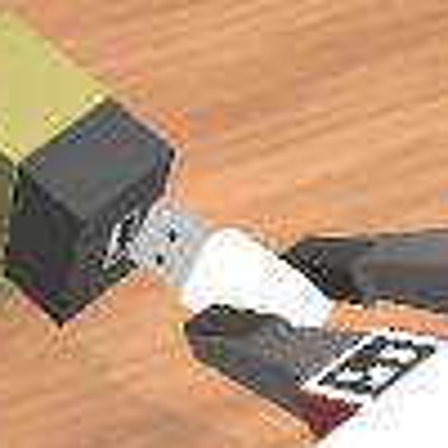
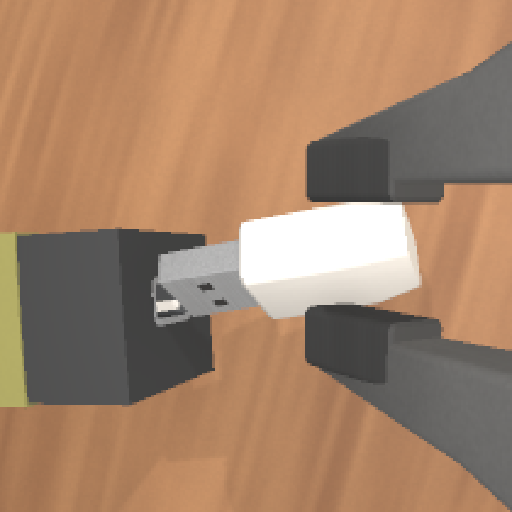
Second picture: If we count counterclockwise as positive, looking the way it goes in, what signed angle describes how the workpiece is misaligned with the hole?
-27°
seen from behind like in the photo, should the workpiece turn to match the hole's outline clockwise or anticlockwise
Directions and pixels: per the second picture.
anticlockwise
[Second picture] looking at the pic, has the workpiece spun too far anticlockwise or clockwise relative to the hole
clockwise
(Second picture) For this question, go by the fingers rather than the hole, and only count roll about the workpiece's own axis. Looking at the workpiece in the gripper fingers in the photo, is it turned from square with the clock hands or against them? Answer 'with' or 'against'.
with
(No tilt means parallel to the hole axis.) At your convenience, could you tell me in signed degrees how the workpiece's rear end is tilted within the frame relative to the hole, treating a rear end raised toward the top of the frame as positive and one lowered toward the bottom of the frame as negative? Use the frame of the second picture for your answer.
+6°
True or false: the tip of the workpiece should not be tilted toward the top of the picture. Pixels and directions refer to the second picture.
False
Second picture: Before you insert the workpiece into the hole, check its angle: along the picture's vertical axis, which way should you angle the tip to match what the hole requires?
Up
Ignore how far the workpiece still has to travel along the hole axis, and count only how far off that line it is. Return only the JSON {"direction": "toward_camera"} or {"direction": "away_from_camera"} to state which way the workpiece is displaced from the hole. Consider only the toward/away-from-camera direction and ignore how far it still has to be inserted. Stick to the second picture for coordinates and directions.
{"direction": "toward_camera"}
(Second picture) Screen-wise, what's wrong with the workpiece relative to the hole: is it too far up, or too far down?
It's too far up on the screen.
